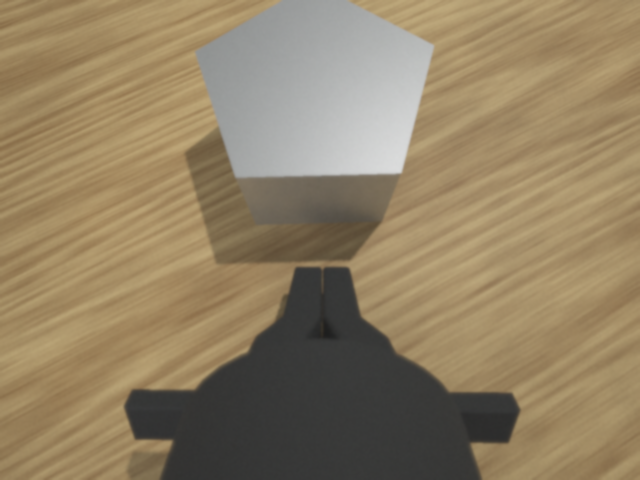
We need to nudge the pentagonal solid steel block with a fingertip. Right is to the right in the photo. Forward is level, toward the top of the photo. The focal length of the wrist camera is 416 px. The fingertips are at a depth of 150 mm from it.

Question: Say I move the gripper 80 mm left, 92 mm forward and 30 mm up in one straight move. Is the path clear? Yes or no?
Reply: No

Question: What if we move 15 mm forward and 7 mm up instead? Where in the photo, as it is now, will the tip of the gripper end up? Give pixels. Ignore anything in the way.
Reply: (322, 240)
